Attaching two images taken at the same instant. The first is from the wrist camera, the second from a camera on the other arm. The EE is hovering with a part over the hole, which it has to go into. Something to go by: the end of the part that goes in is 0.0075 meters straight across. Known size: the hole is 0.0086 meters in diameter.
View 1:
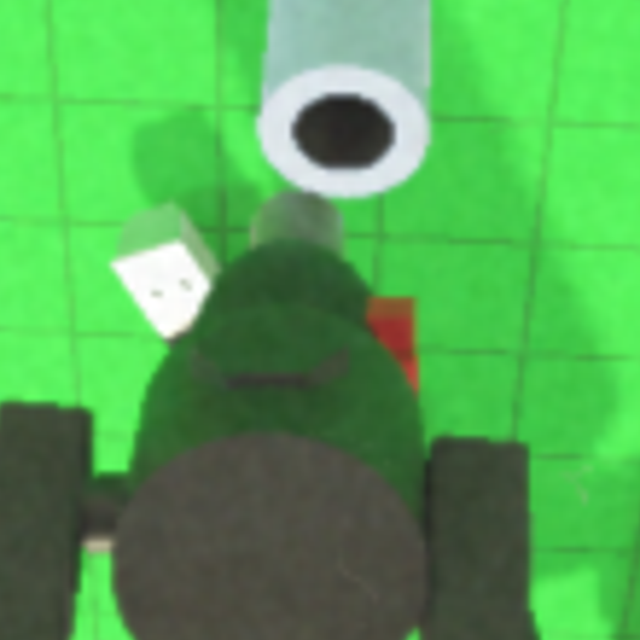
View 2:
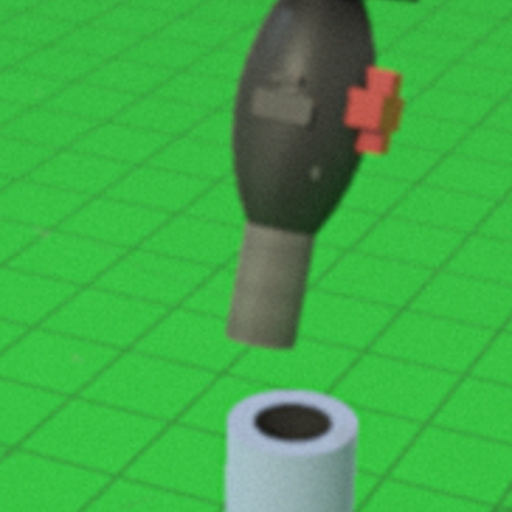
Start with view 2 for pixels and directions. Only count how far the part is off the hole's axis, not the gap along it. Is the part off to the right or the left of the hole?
It's off to the left.

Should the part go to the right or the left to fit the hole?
It should go to the right.

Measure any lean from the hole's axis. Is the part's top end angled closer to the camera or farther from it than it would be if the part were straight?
It's angled farther from the camera.

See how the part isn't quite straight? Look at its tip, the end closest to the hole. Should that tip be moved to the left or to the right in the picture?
Right
